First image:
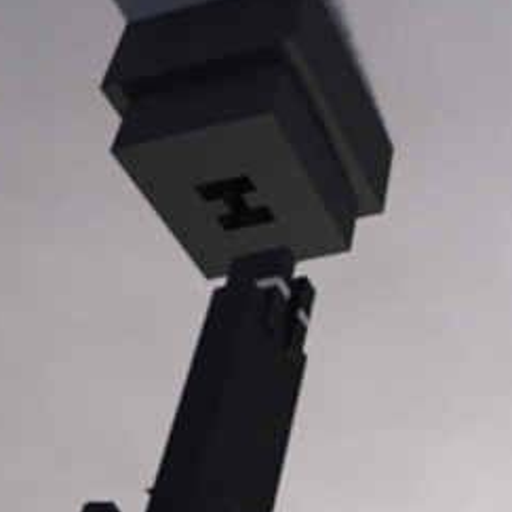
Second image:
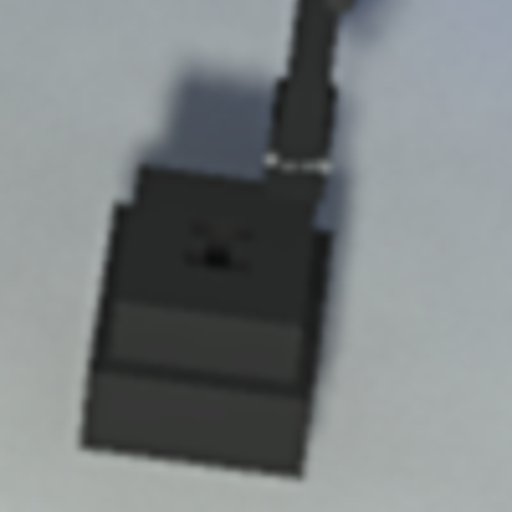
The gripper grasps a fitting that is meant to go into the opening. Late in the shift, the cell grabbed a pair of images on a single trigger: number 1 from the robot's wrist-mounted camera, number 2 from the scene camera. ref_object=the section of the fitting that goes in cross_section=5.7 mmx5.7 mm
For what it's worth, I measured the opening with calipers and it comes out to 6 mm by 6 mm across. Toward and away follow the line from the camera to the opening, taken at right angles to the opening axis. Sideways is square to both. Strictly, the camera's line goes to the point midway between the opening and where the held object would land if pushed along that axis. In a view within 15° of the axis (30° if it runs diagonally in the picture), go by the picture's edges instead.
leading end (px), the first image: (275, 273)
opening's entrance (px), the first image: (236, 203)
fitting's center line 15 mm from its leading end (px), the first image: (245, 389)
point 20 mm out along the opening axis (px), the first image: (195, 349)
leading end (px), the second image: (294, 178)
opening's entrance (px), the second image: (219, 244)
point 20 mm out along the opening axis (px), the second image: (237, 97)
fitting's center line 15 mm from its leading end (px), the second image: (310, 62)
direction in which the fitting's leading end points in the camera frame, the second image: [-0.08, 0.76, 0.64]
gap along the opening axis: 11.0 mm
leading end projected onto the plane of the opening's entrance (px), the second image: (283, 258)
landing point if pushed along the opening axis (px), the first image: (293, 196)

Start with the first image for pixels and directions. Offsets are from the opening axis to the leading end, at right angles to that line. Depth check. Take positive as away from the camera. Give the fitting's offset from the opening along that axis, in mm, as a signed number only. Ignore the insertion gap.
-3.4

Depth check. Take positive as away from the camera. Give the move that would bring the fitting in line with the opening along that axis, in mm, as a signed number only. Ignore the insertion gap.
+3.4

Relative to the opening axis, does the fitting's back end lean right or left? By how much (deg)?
1° left

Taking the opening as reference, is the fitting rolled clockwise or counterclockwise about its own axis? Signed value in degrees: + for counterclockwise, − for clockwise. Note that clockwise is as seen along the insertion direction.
1

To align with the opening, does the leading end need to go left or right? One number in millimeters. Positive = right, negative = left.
-5.1

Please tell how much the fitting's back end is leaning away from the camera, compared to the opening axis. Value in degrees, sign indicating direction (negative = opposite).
-1
